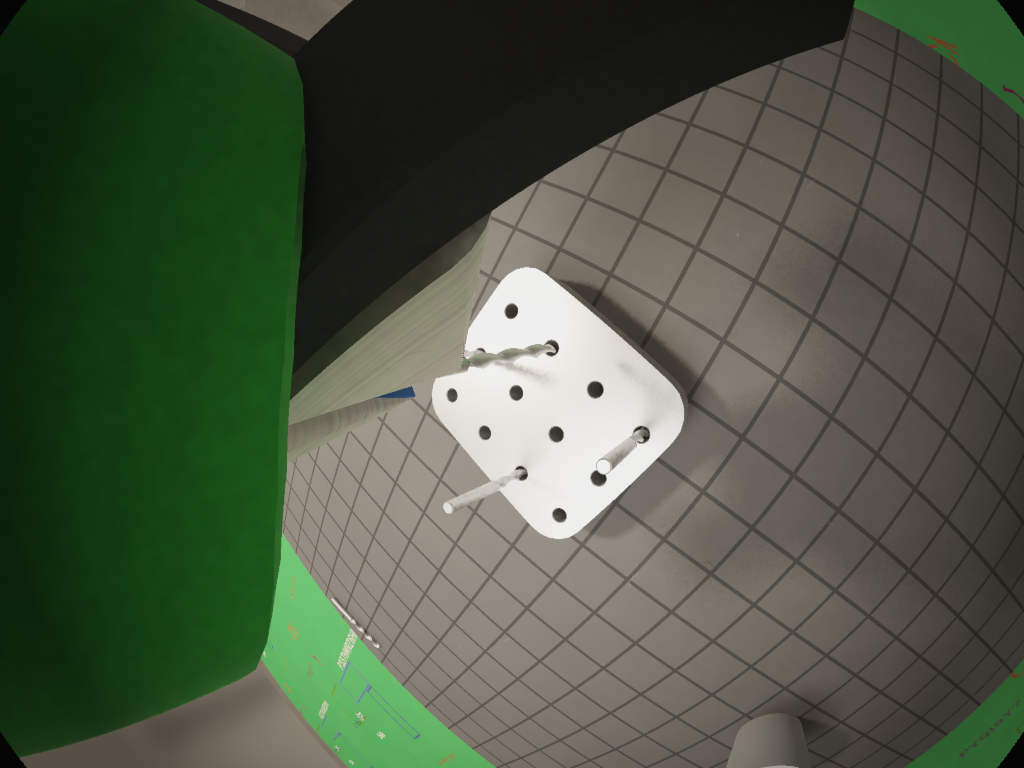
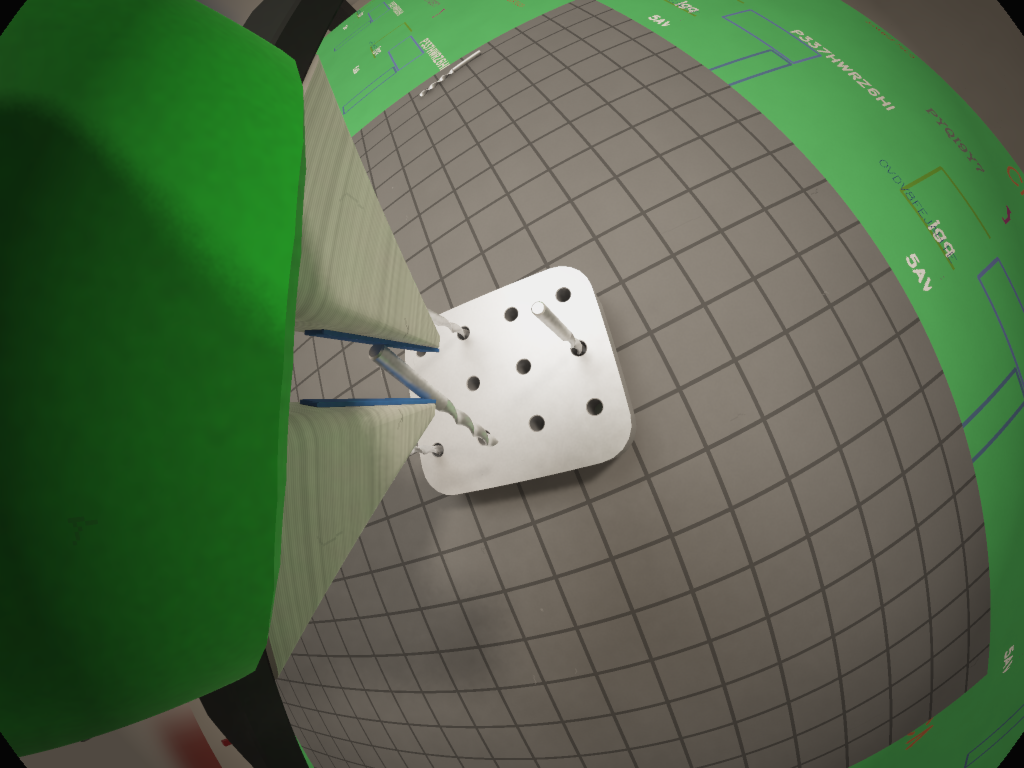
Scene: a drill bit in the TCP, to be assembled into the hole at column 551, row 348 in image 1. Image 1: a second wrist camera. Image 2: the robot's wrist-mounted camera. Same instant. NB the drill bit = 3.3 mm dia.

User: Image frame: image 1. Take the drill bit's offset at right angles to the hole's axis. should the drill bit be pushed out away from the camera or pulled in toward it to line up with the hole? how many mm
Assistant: pushed out away from the camera, 8.4 mm
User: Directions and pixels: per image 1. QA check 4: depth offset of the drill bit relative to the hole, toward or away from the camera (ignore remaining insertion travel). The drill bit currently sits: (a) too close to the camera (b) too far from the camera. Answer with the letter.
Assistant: a
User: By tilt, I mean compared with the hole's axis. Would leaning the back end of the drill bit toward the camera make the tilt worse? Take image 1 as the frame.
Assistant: No
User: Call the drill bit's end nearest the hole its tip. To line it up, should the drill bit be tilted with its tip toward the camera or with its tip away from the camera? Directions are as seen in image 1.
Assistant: Tilt it 14.0° with its tip away from the camera.
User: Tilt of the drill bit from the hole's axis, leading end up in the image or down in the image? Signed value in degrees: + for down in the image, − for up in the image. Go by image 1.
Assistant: -10.0
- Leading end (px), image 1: x=551, y=348
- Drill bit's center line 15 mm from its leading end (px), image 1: x=508, y=356
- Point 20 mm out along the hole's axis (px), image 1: x=518, y=344
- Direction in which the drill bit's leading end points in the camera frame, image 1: [0.70, -0.18, 0.69]
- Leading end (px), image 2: x=492, y=443
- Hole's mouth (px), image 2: x=536, y=423
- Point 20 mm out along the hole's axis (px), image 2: x=510, y=419
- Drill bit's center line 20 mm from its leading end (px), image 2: x=457, y=416
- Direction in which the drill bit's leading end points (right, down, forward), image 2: [0.35, 0.43, 0.83]
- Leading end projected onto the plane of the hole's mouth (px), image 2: x=519, y=443
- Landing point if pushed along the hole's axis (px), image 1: x=577, y=351
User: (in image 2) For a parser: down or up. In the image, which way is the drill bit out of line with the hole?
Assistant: down
